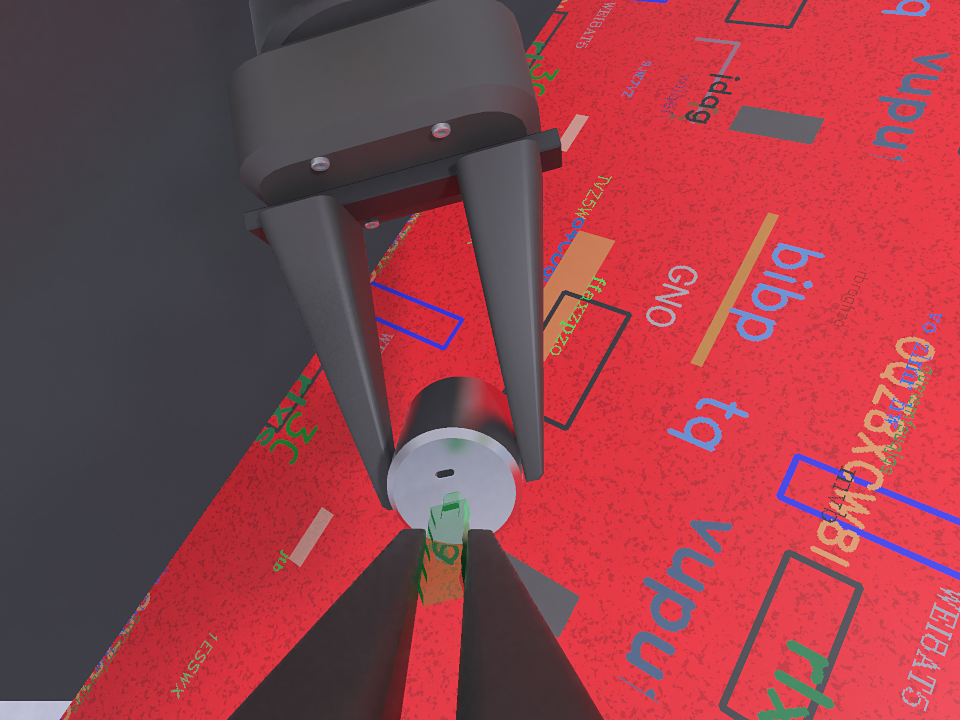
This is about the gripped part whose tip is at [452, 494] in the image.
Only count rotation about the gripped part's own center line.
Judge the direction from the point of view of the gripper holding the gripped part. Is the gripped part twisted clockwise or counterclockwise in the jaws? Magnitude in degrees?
15° counterclockwise

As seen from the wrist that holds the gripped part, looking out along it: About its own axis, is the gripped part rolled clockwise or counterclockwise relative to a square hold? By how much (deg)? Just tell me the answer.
15° counterclockwise

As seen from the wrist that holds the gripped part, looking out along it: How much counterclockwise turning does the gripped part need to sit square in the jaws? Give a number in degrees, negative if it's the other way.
-15
